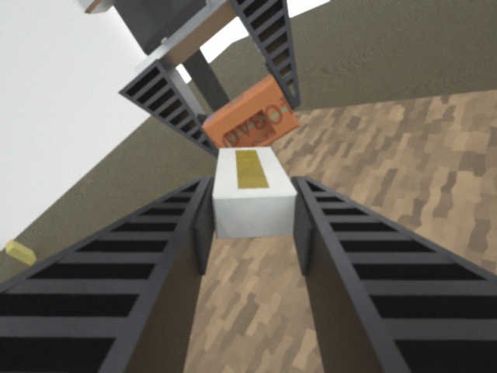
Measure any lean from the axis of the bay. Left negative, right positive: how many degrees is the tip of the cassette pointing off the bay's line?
-4°
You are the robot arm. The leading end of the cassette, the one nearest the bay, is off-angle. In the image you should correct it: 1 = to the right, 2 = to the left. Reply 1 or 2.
1
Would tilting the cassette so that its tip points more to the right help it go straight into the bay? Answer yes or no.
yes
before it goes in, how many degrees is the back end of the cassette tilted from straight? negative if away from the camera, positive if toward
+6°
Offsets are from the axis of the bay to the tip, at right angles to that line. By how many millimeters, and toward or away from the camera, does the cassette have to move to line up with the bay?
7.3 mm toward the camera.
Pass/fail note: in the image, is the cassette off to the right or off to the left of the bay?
Off to the left
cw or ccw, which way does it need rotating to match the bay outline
ccw
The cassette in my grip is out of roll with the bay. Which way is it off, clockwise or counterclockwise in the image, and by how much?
Clockwise, by 33°.
